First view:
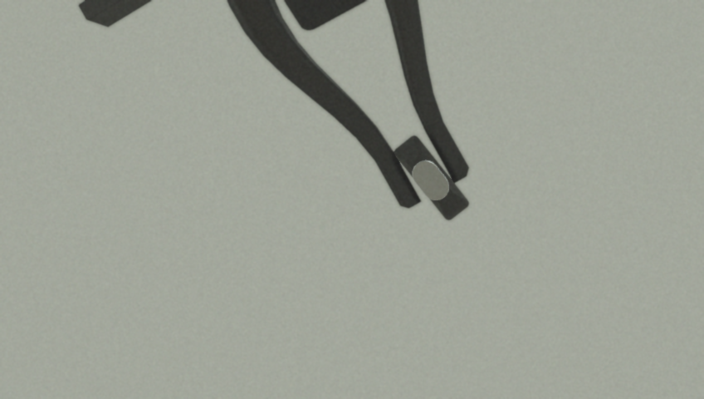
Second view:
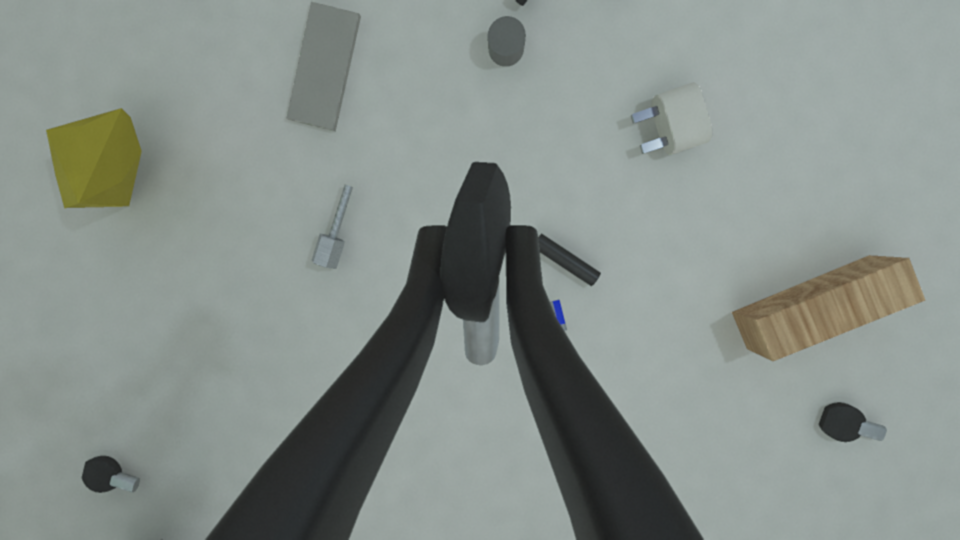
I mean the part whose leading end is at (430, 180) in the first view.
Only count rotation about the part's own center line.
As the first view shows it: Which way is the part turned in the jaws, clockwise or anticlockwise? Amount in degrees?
9° anticlockwise

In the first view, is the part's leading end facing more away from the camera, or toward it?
Toward

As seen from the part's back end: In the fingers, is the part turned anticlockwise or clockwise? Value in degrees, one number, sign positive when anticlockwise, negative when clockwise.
-9

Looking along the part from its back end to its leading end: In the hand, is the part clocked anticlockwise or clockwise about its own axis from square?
Clockwise

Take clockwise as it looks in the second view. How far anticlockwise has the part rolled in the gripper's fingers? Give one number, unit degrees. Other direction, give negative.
-9
